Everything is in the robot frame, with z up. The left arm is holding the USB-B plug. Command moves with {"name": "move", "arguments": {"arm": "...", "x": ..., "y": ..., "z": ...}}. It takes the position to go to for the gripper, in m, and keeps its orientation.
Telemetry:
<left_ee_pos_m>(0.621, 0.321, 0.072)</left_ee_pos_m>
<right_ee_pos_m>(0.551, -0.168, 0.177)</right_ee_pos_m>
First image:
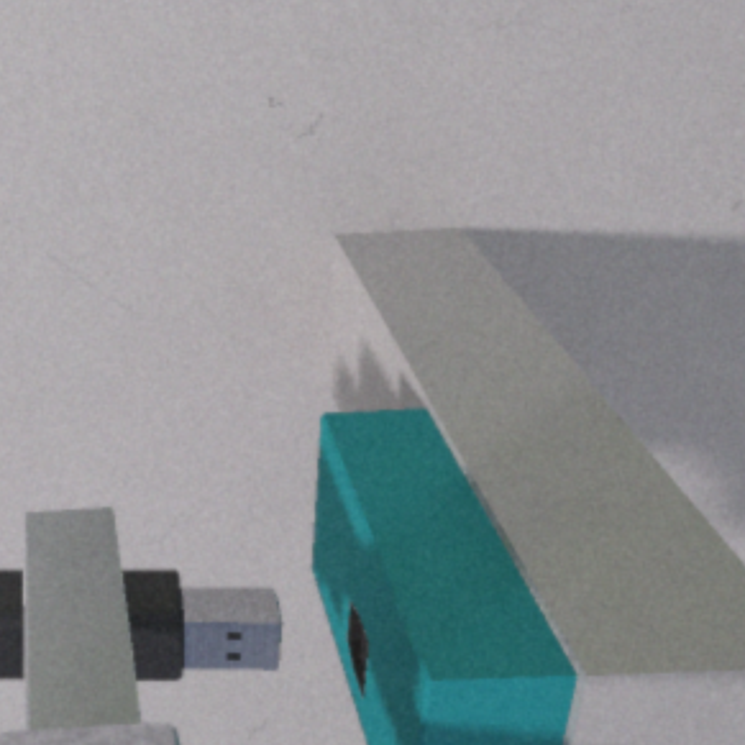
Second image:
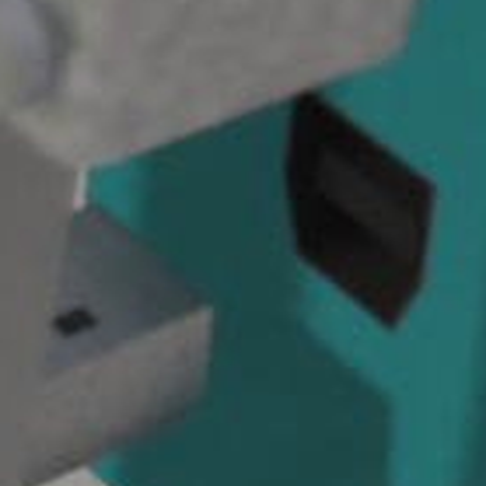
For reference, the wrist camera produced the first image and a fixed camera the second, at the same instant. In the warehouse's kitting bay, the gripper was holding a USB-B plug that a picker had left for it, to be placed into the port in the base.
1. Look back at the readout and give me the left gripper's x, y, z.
(0.621, 0.321, 0.072)
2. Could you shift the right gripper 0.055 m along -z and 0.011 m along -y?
{"name": "move", "arguments": {"arm": "right", "x": 0.551, "y": -0.179, "z": 0.122}}
